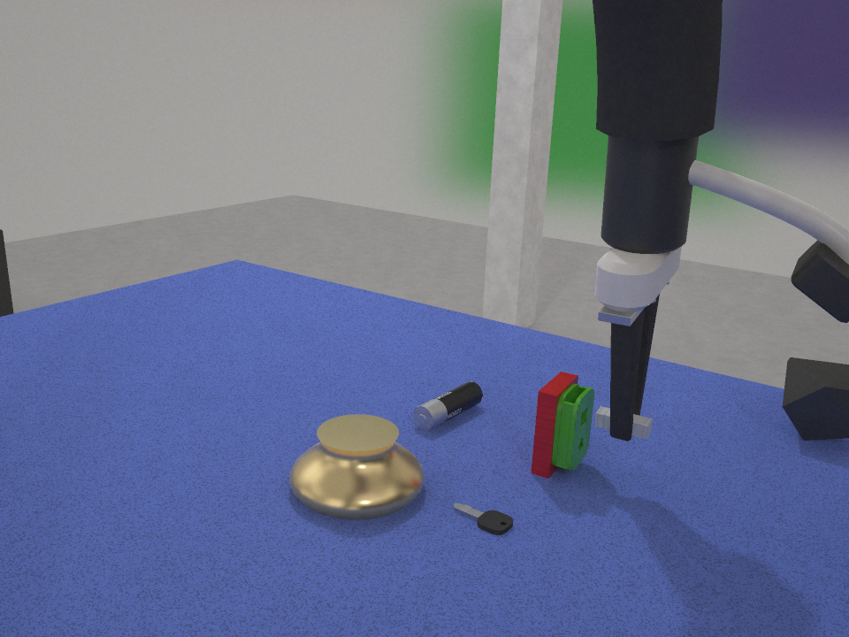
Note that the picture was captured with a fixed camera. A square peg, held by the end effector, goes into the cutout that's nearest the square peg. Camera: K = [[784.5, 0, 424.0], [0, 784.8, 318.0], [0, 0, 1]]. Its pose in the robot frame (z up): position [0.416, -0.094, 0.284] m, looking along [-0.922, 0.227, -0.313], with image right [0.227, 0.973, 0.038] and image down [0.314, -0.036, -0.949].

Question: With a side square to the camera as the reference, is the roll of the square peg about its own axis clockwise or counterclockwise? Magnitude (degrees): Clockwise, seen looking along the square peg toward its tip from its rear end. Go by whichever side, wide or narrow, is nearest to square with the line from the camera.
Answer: Hard to tell from this view: somewhere between 28 deg counterclockwise and 58 deg counterclockwise. A closer look or another angle would help.
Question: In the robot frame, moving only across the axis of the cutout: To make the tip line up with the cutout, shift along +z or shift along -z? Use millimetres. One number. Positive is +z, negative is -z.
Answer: -3.7
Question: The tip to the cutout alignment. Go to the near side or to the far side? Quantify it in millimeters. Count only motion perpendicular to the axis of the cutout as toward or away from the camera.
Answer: Unclear from this view: probably between 3.0 mm to the near side and 9.0 mm to the far side. A closer look or another angle would help.
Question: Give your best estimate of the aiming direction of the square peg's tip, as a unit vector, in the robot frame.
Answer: [-0.68, -0.73, 0.00]
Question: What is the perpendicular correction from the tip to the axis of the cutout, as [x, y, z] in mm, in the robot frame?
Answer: [0.2, -0.1, -3.7]
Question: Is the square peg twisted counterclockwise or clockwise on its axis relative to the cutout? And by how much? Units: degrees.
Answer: Hard to tell from this view: somewhere between 16 deg clockwise and 14 deg counterclockwise. I'd look again from closer, or from another side.
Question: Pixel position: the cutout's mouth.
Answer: (584, 417)
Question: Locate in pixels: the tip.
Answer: (597, 416)
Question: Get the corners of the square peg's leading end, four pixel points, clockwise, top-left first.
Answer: (601, 405), (599, 419), (594, 426), (595, 413)
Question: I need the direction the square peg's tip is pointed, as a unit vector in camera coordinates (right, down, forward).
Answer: [-0.87, -0.19, 0.46]
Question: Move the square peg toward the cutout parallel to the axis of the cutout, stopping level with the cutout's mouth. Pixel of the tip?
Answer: (584, 412)
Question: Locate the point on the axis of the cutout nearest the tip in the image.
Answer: (597, 421)
